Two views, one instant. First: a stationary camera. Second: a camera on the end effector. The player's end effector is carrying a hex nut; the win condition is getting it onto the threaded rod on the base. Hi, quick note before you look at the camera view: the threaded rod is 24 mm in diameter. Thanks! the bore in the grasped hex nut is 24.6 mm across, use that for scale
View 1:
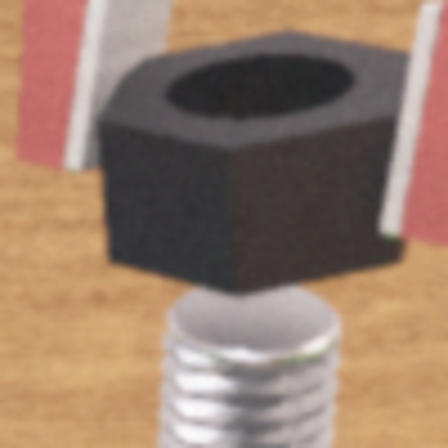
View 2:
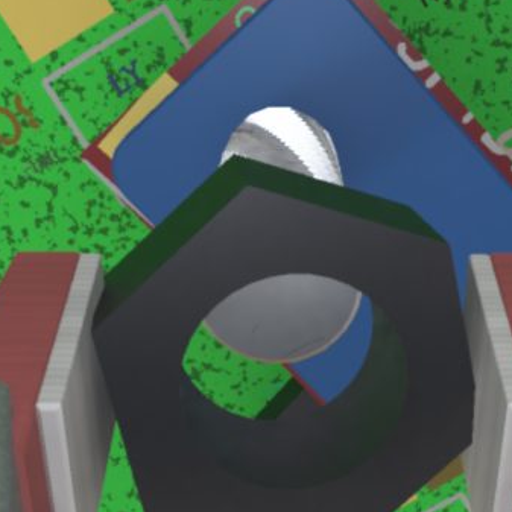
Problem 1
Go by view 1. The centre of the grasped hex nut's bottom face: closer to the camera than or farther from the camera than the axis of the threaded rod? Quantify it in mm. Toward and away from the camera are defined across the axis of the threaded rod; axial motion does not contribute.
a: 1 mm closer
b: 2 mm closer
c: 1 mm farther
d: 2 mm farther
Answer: d
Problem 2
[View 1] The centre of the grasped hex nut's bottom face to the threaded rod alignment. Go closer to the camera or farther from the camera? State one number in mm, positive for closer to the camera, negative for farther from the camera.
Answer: 2
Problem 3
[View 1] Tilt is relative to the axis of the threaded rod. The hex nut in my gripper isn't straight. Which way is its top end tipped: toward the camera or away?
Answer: Away from the camera.
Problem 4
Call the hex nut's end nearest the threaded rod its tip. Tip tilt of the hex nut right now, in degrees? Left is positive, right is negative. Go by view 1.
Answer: -6°
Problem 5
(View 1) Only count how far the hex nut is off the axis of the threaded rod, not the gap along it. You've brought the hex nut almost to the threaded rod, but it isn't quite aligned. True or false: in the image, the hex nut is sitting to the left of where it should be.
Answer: False
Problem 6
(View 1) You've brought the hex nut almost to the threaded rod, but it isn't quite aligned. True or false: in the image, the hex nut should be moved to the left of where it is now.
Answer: True
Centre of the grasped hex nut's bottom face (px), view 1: [266, 231]
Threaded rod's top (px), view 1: [253, 316]
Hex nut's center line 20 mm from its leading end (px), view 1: [259, 88]
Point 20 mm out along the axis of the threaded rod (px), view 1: [262, 179]
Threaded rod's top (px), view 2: [276, 282]
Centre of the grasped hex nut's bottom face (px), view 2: [274, 327]
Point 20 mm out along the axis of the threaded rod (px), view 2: [275, 328]
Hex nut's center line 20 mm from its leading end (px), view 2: [294, 383]
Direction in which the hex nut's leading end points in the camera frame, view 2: [-0.14, -0.31, 0.94]
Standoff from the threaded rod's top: 11 mm
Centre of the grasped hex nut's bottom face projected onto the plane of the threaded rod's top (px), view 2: [275, 301]
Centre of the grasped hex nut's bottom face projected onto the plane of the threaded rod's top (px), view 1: [261, 308]
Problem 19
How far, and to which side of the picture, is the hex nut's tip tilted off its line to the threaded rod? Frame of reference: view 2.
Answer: 7° to the left
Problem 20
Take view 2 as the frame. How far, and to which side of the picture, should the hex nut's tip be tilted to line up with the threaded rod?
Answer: 7° to the right
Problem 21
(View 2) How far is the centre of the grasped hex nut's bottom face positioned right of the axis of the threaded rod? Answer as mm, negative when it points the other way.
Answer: 0
